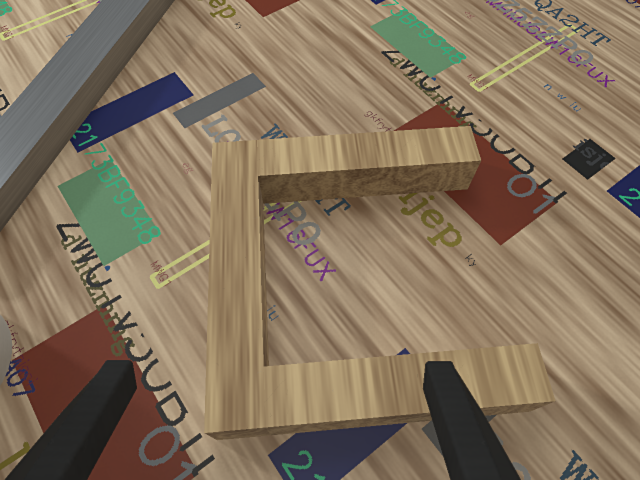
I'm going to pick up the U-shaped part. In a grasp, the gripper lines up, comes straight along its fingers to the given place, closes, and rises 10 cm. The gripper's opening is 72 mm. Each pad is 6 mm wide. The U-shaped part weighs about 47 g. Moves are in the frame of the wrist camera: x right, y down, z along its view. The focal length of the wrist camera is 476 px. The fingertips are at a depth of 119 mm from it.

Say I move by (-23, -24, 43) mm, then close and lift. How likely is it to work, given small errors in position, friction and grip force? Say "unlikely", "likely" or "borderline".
likely
